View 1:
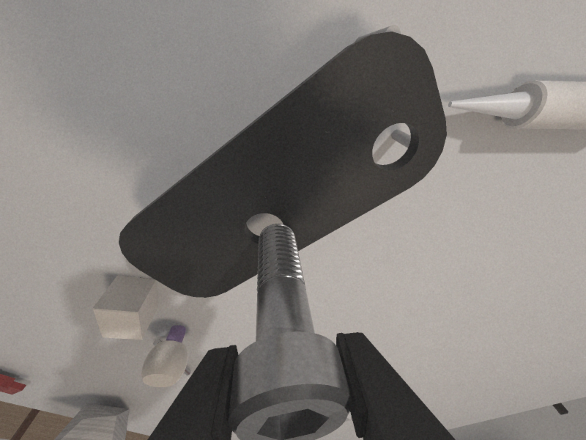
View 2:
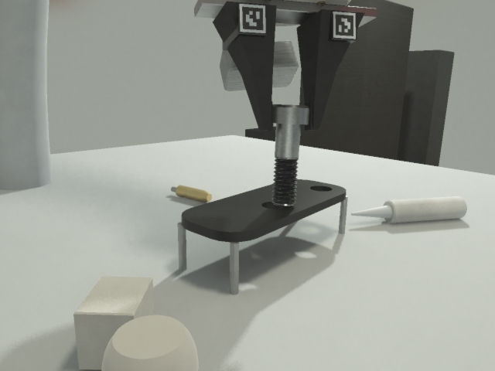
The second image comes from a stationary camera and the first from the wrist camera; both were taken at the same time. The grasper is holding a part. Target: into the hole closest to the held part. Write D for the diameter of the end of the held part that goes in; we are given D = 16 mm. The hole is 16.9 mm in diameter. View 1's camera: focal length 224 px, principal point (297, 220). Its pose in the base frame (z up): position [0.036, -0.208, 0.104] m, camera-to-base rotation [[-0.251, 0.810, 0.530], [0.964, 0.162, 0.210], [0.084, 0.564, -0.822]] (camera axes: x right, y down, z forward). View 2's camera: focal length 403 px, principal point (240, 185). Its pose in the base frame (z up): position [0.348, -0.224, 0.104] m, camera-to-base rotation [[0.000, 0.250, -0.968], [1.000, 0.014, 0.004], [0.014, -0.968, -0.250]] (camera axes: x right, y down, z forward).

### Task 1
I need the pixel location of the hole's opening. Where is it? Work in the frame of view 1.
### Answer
(264, 229)
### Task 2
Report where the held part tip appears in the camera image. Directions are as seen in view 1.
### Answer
(277, 238)
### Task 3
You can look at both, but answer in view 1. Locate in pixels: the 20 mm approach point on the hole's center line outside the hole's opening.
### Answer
(262, 263)
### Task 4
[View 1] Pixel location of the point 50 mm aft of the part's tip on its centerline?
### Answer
(287, 355)
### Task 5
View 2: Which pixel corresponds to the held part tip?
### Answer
(283, 203)
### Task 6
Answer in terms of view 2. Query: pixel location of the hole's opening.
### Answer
(274, 205)
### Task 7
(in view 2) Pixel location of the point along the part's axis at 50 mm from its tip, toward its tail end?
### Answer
(288, 126)
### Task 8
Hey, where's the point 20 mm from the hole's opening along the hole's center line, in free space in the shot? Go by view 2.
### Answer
(275, 175)
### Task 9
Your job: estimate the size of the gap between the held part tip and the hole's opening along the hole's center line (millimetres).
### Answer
1.8 mm
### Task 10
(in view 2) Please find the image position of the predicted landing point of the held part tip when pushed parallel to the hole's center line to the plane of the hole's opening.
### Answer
(283, 206)
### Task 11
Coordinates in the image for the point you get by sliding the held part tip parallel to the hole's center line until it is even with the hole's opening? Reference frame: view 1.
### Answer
(277, 235)
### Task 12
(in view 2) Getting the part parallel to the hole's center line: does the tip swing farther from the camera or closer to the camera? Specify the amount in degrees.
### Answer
farther, 4°
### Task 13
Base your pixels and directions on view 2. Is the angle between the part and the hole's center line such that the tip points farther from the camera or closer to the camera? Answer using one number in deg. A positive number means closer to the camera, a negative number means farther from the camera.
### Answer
+4
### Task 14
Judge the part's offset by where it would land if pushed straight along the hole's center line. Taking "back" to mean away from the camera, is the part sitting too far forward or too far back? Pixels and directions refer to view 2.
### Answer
too far forward
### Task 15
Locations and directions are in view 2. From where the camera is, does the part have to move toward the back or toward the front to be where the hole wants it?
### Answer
back
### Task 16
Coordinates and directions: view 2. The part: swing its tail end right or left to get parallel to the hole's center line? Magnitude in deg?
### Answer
left, 1°
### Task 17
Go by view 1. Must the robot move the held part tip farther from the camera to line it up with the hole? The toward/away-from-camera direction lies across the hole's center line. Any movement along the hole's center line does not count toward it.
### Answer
no
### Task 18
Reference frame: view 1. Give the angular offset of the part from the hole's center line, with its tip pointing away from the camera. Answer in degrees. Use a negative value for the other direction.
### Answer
+4
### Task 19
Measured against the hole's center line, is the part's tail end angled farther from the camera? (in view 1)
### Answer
no
